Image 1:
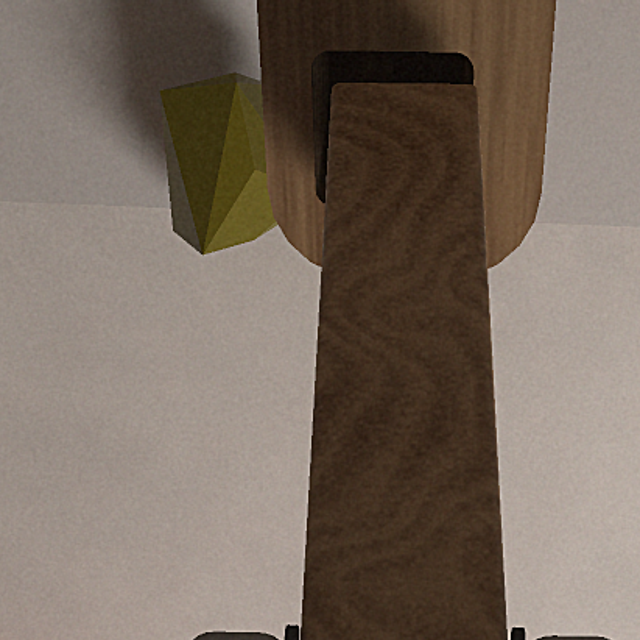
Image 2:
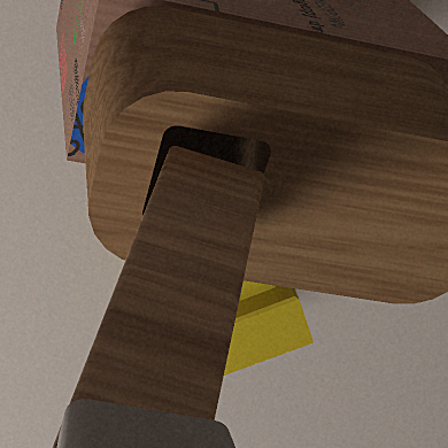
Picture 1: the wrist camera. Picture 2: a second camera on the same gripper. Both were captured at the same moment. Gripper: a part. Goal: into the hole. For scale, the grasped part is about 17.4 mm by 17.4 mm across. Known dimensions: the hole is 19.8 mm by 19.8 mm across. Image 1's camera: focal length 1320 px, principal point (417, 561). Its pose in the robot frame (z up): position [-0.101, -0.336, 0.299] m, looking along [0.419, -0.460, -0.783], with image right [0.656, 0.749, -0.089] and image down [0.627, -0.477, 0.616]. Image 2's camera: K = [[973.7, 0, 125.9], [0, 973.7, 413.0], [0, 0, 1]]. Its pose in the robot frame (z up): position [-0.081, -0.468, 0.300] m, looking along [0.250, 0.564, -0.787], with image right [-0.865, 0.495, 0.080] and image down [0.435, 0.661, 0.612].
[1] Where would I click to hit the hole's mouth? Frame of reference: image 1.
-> (392, 132)
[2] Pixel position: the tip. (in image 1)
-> (404, 143)
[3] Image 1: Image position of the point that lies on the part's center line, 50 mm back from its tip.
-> (403, 451)
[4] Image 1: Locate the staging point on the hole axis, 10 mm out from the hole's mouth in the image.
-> (391, 163)
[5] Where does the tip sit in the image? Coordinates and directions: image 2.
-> (205, 200)
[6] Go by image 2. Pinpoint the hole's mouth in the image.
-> (205, 183)
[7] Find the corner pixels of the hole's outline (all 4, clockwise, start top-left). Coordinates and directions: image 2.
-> (165, 123), (274, 143), (241, 237), (139, 221)
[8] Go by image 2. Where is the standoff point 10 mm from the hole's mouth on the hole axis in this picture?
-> (212, 212)
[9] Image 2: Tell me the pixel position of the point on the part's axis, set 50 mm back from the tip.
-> (155, 366)
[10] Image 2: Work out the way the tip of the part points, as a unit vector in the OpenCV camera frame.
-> [0.20, -0.63, 0.75]
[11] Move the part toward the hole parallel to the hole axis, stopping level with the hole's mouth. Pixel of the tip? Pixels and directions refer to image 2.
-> (202, 190)
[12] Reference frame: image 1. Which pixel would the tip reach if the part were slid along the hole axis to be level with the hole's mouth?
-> (404, 133)
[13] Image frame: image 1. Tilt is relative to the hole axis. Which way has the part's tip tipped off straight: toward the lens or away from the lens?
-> Toward the lens, by 15°.
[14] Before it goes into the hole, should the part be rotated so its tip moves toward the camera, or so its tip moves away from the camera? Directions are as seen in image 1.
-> It should be rotated so its tip moves away from the camera.
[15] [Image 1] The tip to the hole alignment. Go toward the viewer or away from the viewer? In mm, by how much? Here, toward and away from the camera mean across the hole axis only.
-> 0 mm
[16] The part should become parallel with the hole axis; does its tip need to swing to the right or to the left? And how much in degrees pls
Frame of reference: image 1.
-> right, 1°
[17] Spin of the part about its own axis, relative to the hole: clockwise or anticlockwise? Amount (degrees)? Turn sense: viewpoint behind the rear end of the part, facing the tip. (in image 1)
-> 0°
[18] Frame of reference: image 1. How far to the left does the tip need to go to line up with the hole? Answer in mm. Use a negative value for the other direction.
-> 2
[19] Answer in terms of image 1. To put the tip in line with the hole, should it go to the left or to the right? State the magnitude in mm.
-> left, 2 mm
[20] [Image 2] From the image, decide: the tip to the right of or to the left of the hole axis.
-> left
